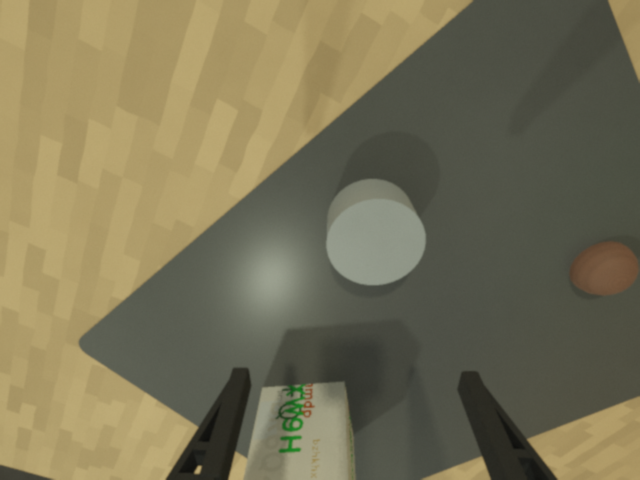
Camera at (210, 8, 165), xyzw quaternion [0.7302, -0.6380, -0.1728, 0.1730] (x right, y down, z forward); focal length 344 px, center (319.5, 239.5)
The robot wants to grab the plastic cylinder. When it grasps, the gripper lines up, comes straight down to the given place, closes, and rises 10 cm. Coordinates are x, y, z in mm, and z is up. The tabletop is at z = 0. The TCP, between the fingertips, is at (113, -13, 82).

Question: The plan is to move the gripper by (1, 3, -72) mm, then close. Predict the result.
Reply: A finger catches its edge, and pushes it aside.

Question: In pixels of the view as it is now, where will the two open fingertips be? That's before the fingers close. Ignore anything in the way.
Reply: (274, 264) and (410, 264)

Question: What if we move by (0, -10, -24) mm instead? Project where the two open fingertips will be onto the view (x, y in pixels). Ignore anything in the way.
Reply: (287, 331) and (463, 333)

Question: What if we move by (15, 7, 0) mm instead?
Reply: (231, 343) and (453, 346)
